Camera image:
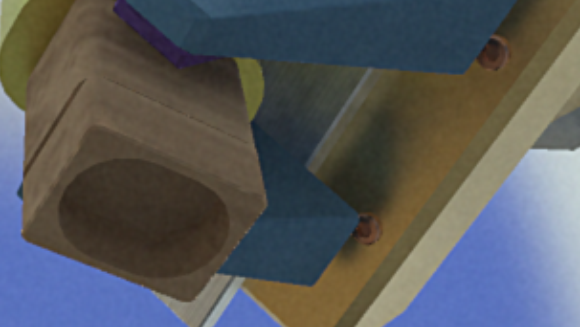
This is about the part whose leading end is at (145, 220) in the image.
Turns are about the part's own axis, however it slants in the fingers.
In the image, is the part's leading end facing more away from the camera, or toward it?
Toward
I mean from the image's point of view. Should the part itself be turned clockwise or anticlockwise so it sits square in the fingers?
Anticlockwise
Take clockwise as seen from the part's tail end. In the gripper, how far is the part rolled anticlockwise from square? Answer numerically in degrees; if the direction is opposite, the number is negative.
+4.3
